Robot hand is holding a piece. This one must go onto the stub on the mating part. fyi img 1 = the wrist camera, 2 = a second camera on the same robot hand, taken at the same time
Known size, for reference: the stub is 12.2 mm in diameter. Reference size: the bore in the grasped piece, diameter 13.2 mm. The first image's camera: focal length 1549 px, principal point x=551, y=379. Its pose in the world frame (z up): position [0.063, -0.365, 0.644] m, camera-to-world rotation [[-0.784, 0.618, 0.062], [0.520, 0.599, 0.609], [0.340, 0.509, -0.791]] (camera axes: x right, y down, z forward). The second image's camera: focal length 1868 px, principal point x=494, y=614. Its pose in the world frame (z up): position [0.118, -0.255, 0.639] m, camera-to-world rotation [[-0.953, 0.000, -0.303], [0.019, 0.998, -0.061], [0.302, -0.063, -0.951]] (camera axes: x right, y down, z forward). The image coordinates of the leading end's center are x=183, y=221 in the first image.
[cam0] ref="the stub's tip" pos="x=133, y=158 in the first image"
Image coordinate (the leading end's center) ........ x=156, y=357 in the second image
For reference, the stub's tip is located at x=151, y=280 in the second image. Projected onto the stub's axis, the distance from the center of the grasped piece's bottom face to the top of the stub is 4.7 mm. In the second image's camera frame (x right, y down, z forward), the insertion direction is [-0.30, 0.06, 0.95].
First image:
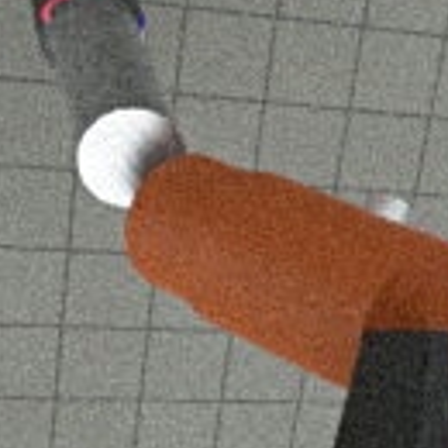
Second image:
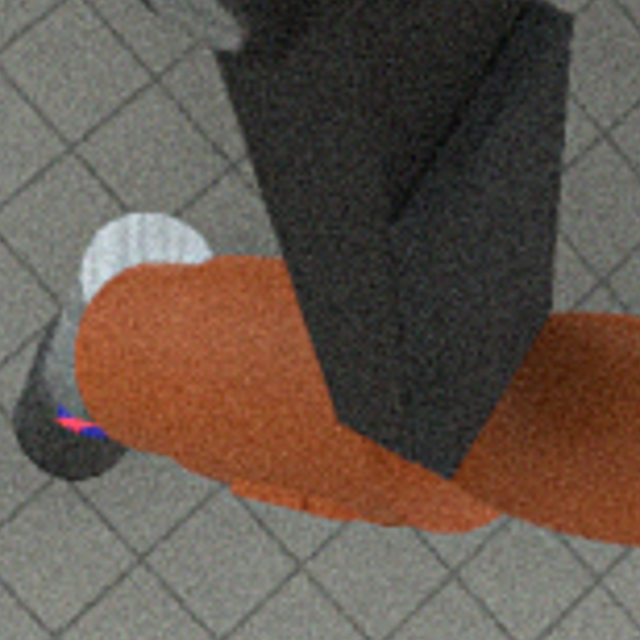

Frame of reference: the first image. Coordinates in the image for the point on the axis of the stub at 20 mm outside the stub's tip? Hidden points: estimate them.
x=157, y=233
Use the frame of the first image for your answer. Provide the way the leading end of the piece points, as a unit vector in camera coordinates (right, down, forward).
[-0.75, -0.33, 0.57]
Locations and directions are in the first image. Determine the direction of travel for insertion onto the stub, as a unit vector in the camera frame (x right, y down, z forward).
[-0.34, -0.51, 0.79]
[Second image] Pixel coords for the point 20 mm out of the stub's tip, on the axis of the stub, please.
x=183, y=221
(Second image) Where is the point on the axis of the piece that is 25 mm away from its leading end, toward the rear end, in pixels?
x=329, y=384
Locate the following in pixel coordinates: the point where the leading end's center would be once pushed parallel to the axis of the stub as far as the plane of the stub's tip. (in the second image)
x=149, y=367
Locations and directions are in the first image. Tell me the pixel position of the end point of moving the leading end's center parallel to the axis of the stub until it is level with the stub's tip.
x=177, y=204
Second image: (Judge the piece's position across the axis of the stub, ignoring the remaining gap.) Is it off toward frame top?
No
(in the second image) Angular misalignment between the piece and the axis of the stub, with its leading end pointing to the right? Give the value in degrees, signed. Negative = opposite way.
-25
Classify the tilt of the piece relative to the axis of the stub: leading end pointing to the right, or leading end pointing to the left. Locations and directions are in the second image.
Left
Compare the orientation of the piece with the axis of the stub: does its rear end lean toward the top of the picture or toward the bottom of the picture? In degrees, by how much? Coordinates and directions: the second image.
13° down
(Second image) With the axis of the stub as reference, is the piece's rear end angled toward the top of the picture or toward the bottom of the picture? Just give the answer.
Down
